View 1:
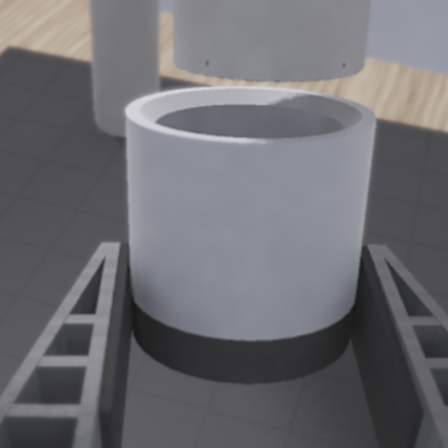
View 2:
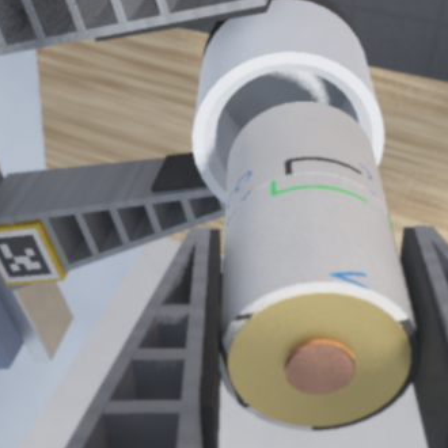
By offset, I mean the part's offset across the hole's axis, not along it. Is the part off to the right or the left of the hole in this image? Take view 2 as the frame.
The right

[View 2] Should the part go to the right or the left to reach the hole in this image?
The left

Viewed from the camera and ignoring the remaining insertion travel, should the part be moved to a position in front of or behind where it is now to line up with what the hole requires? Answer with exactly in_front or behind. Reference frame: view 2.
in_front

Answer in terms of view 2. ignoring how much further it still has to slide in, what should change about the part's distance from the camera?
make it closer

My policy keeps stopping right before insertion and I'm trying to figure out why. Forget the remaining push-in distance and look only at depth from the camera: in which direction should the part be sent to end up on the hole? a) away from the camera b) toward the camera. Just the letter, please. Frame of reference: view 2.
b
